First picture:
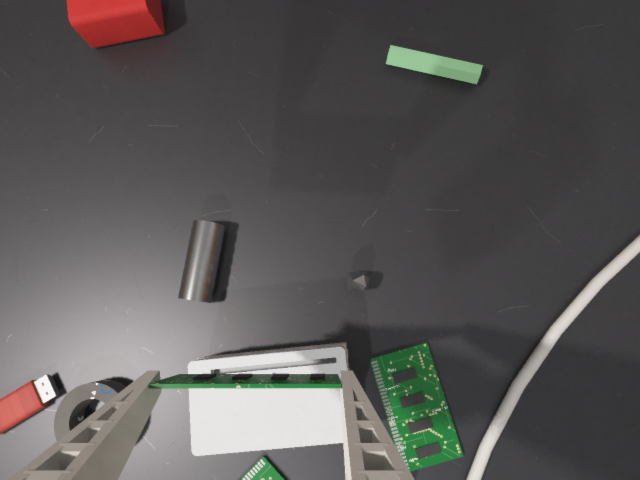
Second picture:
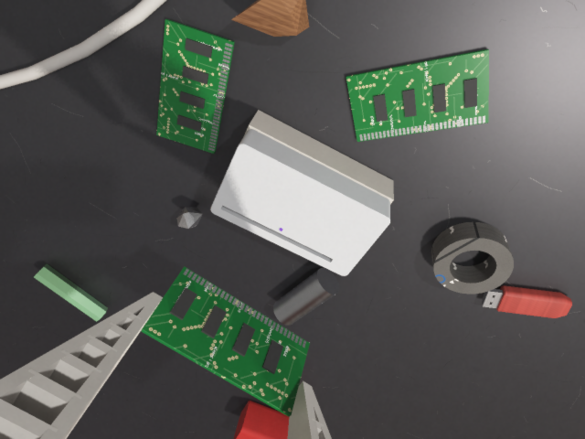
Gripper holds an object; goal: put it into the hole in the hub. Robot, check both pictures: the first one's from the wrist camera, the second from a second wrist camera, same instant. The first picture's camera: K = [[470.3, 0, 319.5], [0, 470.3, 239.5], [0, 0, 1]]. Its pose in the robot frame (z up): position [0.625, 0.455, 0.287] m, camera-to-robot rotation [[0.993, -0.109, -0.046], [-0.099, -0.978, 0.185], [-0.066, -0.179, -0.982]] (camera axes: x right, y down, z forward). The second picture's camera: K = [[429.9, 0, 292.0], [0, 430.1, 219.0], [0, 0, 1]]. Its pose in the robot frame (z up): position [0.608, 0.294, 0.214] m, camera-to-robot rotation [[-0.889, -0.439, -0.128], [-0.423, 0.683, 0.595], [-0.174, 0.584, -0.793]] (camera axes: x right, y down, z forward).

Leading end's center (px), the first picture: (258, 376)
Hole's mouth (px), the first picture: (273, 366)
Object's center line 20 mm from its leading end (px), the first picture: (251, 381)
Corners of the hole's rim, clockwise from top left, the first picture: (210, 369), (336, 357), (336, 362), (210, 375)
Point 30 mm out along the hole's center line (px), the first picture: (262, 371)
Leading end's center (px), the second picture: (247, 306)
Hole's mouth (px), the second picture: (277, 234)
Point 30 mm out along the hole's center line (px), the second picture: (265, 273)
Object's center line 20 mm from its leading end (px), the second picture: (231, 342)
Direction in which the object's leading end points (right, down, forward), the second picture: [0.23, -0.56, 0.80]
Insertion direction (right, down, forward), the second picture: [0.17, -0.58, 0.79]
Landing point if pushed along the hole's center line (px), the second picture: (273, 232)
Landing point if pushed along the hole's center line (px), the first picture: (278, 365)
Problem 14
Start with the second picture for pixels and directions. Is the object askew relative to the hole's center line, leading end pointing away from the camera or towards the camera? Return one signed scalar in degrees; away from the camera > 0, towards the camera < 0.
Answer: 0
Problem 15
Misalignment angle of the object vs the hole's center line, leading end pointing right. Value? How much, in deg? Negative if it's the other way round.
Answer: 4
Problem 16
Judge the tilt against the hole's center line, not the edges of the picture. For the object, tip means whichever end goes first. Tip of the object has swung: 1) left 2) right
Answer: 2
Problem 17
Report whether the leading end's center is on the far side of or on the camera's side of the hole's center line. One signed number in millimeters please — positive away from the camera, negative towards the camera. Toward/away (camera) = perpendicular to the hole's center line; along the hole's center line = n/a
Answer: 0
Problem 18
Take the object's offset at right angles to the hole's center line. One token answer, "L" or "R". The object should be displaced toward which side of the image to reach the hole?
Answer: R
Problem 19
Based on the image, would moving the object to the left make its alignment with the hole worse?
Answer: Yes
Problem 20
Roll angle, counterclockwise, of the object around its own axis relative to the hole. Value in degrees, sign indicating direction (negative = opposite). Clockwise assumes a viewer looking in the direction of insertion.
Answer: -6
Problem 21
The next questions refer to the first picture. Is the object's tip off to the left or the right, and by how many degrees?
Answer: The left, 4°
